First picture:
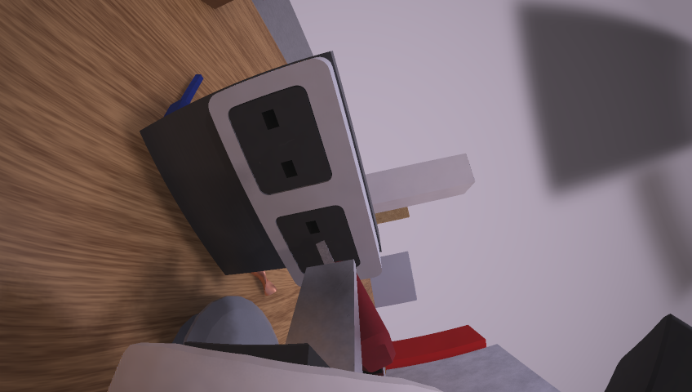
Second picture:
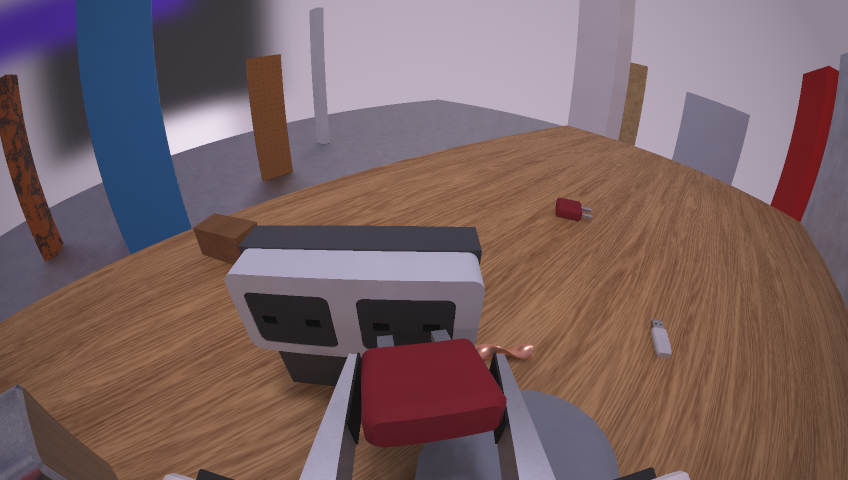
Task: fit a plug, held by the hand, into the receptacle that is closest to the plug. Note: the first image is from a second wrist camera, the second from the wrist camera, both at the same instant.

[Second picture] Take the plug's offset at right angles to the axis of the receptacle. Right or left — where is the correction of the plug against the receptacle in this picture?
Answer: Left

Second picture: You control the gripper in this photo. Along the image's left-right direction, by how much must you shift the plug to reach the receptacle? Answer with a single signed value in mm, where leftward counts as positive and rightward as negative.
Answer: +2.5 mm

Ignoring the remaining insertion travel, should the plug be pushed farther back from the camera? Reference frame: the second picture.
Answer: Yes.

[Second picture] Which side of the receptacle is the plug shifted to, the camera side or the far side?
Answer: The camera side, 4.3 mm.

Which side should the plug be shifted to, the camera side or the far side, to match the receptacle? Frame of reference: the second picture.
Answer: The far side, 4.3 mm.

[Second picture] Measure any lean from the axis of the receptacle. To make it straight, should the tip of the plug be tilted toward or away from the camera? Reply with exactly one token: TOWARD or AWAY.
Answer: TOWARD

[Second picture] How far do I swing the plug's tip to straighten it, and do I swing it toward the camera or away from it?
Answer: 20°, toward the camera

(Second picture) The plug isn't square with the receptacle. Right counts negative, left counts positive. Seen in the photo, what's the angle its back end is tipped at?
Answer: -9°

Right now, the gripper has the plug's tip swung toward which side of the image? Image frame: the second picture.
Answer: Left
